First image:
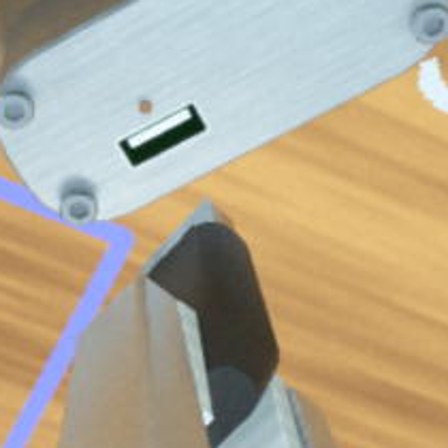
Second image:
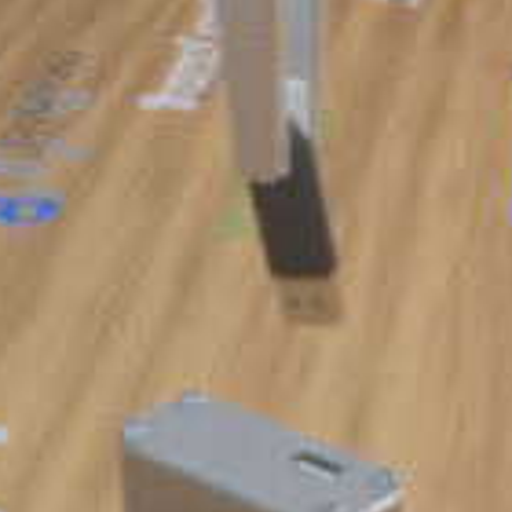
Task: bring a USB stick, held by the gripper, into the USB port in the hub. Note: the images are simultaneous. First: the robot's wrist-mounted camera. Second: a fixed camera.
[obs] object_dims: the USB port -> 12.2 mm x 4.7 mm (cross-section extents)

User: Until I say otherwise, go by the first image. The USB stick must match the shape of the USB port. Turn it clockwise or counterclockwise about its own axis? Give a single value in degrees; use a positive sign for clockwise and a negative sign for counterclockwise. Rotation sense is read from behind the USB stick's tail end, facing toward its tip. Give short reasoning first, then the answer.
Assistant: Across its tip, its midline runs from (151, 281) to (220, 209)
Matched to the USB port, that would run from (141, 269) to (230, 222)
So it's rolled about 19° counterclockwise
Answer: 19
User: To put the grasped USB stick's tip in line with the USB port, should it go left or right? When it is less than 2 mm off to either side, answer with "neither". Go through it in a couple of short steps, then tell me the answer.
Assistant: Tip at (185, 245), USB port at (162, 135)
Gap along the axis ≈ 32.4 mm
Pushed straight in, it lands at (168, 138)
Its miss has a component of 5.0 px right
Scale that way ≈ 6.98 px/mm
Offset = 5.0 / 6.98 = 0.7 mm
Answer: neither
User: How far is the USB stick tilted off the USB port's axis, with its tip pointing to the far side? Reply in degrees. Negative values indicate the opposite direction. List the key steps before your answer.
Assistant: Tip at (185, 245)
20 mm back along its center line: (193, 305)
If it were straight, that would be at (201, 339)
The difference has a component of 32.7 px to the near side
At about 8.31 px/mm, that's 32.7 / 8.31 = 3.9 mm
Its tail end leans asin(3.9 / 20) = 11° that way, so its tip points to the far side
Answer: 11
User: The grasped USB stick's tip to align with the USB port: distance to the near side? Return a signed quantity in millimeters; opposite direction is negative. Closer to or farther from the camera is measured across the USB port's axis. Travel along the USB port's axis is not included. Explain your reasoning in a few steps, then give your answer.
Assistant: The first image: tip at (185, 245), USB port at (162, 135)
The second image: tip at (315, 320), USB port at (318, 464)
Let g be the gap along the axis, d the offset away from the first image's camera, and s the offset to the right in the first image
s ≈ 0.7 mm
In the first image it looks 13.2 mm out along the axis: 0.39 g + 0.92 d - 0.01 s = 13.2
In the second image it looks 29.0 mm out along the axis: 0.88 g + 0.22 d + 0.42 s = 29.0
Solving: g = 32.5 mm, d = 0.6 mm
Answer: 0.6
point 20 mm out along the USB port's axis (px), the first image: (172, 196)
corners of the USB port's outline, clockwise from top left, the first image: (117, 142), (192, 102), (207, 129), (133, 168)
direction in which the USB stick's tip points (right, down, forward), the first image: [0.01, -0.29, 0.96]
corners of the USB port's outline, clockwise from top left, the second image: (288, 459), (303, 451), (347, 469), (332, 477)
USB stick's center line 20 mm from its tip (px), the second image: (295, 235)
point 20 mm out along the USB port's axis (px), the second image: (315, 378)
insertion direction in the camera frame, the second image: [-0.02, 0.89, 0.45]
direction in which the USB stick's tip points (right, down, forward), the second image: [0.14, 0.82, 0.55]
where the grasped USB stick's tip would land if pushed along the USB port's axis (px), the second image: (318, 462)
